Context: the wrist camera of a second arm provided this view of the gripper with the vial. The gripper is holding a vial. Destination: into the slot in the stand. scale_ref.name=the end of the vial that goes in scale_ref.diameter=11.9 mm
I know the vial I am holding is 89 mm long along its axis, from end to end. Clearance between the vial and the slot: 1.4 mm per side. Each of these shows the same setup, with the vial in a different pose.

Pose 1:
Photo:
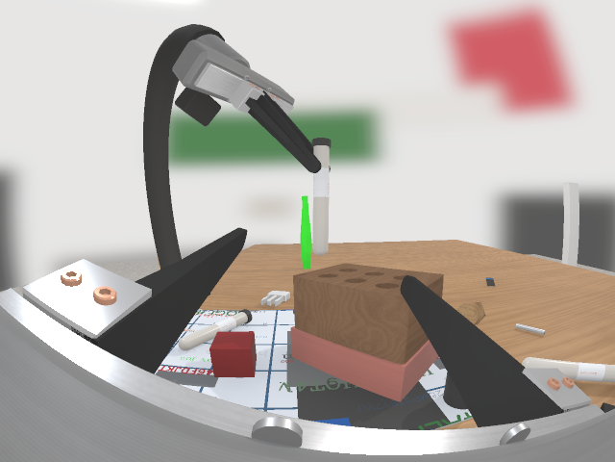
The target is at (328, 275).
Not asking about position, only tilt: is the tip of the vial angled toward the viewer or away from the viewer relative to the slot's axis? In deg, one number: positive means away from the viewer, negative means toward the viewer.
-2

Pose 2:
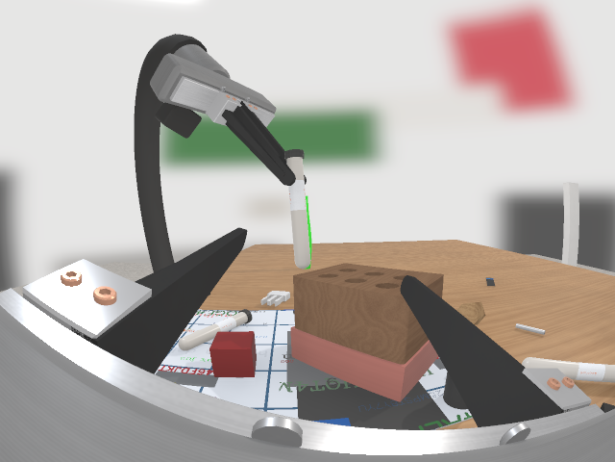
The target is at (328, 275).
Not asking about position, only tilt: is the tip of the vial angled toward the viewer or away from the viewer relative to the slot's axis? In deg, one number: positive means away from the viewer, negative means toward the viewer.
-2
